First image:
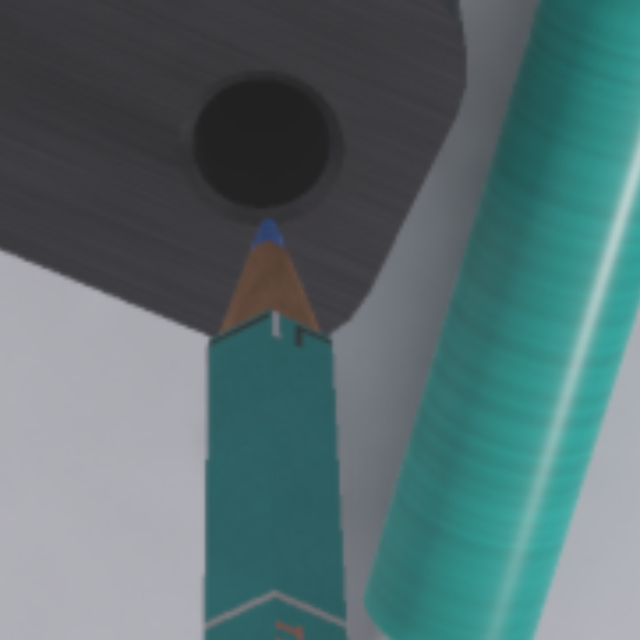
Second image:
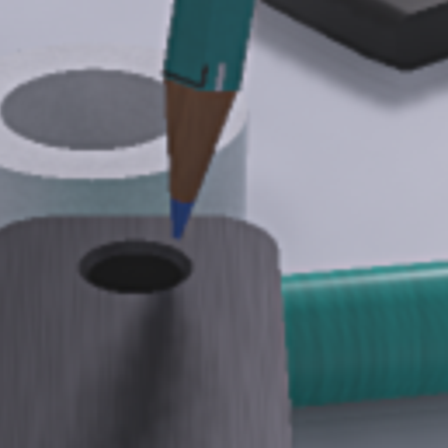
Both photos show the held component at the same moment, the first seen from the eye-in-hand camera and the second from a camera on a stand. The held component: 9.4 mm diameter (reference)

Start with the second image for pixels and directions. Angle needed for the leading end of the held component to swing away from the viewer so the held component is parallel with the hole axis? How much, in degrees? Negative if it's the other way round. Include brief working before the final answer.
If it were straight, the held component would be seen about 63° from end-on
It's seen about 68° from end-on
Its back end leans 68 - 63 = 5° away from the viewer, so its leading end points toward the viewer
Answer: 5
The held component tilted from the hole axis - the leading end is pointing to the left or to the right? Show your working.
Leading end at (176, 237)
20 mm back along its center line: (205, 54)
If it were straight, that would be at (176, 60)
The difference has a component of 29.6 px to the right
At about 9.89 px/mm, that's 29.6 / 9.89 = 3.0 mm
Its back end leans asin(3.0 / 20) = 9° that way, so its leading end points to the left
Answer: left
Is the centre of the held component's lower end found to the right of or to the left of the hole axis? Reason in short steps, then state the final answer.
Leading end at (176, 237), hole at (135, 267)
Gap along the axis ≈ 2.1 mm
Pushed straight in, it lands at (176, 255)
Its miss has a component of 41.2 px to the right
Scale that way ≈ 9.72 px/mm
Offset = 41.2 / 9.72 = 4.2 mm
Answer: right
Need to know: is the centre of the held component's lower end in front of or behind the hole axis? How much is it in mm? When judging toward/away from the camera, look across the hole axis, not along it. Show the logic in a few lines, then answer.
The second image: leading end at (176, 237), hole at (135, 267)
The first image: leading end at (268, 223), hole at (260, 148)
Let g be the gap along the axis, d the offset away from the second image's camera, and s the offset to the right in the second image
s ≈ 4.2 mm
In the second image it looks 3.0 mm out along the axis: 0.88 g + 0.47 d = 3.0
In the first image it looks 0.8 mm across the axis (right is positive): 0.93 d - 0.36 s = 0.8
Solving: g = 2.1 mm, d = 2.5 mm
Answer: behind, 2.5 mm
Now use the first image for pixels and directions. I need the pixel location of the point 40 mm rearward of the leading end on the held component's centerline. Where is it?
(274, 587)
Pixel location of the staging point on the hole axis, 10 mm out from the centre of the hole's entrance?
(257, 201)
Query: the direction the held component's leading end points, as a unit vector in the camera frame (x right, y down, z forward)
[0.01, -0.47, 0.88]
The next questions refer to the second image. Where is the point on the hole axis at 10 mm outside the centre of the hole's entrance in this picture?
(135, 179)
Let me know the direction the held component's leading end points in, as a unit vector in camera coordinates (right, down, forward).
[-0.16, 0.92, 0.35]
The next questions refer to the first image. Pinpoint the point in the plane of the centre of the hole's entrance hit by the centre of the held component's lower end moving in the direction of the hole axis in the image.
(268, 212)
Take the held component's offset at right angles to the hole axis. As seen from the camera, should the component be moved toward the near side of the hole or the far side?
near
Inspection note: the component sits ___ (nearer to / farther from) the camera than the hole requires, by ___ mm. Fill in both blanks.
Farther from, 4.9 mm
